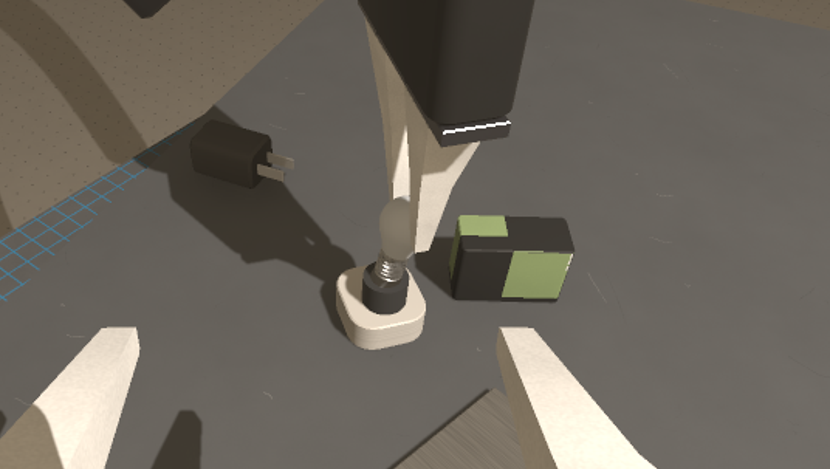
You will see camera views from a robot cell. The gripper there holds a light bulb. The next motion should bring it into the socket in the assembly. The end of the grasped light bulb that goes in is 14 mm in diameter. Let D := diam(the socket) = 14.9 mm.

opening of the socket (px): [386, 276]
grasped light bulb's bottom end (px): [388, 272]
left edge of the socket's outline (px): [370, 274]
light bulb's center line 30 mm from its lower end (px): [406, 222]
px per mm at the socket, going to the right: 2.1
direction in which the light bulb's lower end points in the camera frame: [-0.22, 0.67, 0.71]
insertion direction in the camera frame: [-0.02, 0.65, 0.76]
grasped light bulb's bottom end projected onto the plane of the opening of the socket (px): [387, 276]
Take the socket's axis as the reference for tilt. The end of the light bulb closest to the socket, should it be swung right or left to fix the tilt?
It should be swung right.
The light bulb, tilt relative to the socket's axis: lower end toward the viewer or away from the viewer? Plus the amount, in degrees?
toward, 5°
